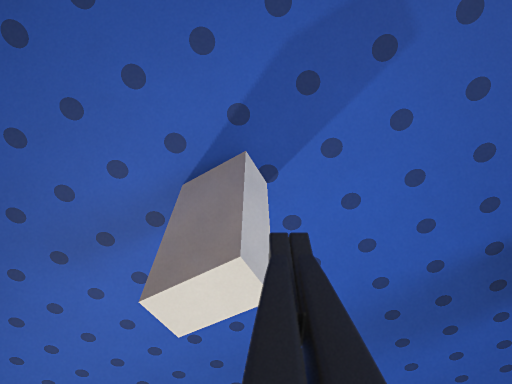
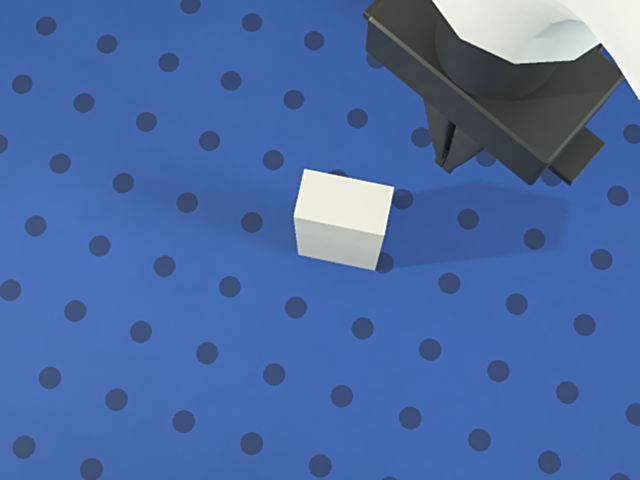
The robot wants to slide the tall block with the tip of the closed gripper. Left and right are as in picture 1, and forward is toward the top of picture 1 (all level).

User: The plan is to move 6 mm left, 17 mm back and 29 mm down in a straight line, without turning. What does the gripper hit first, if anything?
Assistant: Nothing
